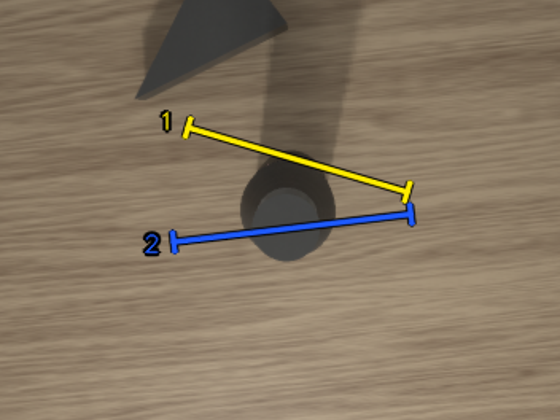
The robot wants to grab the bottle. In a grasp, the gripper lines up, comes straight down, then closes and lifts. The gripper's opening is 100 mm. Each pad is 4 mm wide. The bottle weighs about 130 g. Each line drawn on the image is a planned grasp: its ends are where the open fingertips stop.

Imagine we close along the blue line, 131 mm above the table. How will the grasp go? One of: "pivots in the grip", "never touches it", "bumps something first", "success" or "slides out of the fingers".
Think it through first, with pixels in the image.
Open fingertips: [173, 241] and [410, 214]
Way in: clear.
The fingers overlap it by 4 mm from their tips.
Width at the pads: 27 mm
Once gripped, the pads press on it head-on.
Weight: about 130 g
Center of mass: [289, 200], 1 mm horizontally from the middle of where it's gripped
The pads can hold that.
Answer: success
